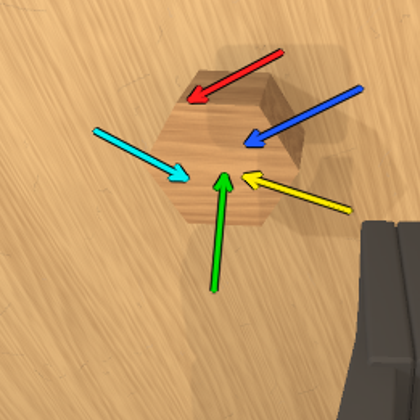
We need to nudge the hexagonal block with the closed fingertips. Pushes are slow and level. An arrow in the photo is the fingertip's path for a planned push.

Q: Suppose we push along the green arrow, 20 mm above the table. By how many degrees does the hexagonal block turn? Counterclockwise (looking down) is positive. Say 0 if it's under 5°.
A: 0
